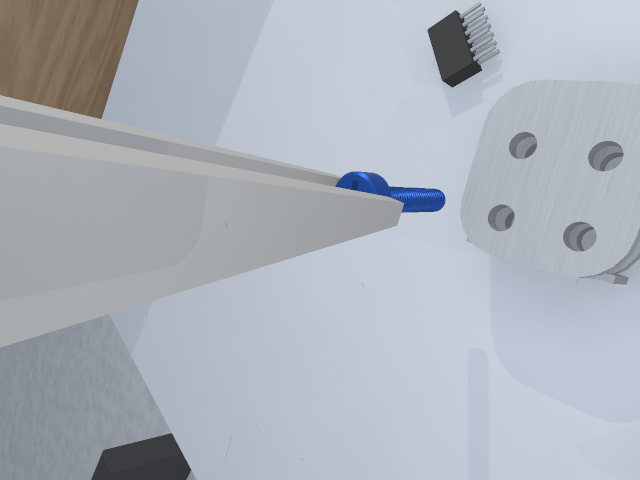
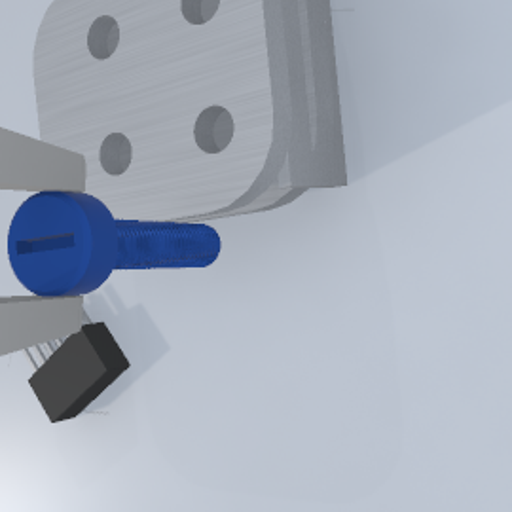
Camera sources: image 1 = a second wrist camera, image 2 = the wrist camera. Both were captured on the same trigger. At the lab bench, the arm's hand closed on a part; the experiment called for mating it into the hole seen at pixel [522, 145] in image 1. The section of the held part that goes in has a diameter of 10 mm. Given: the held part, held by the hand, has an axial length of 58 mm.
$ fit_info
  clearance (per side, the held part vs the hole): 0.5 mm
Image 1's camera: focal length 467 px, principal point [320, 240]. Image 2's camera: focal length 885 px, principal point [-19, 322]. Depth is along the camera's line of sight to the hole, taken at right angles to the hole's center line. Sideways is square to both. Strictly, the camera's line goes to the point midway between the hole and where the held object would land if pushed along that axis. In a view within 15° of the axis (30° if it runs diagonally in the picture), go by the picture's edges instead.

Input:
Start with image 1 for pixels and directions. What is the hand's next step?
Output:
Swing the part's rear end 7 deg up in the image and 4 deg farther from the camera, pivoting on its leading end. Shift the part 33.9 mm up in the image and 19.7 mm closer to the camera. Then push it straight in.
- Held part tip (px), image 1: [435, 200]
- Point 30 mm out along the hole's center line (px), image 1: [492, 125]
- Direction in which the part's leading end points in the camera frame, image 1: [0.67, -0.06, 0.74]
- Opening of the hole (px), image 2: [115, 154]
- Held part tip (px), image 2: [201, 245]
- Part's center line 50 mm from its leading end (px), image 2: [70, 244]
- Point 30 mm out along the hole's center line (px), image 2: [31, 152]
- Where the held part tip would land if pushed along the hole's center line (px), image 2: [222, 243]
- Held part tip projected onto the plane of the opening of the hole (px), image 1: [444, 202]
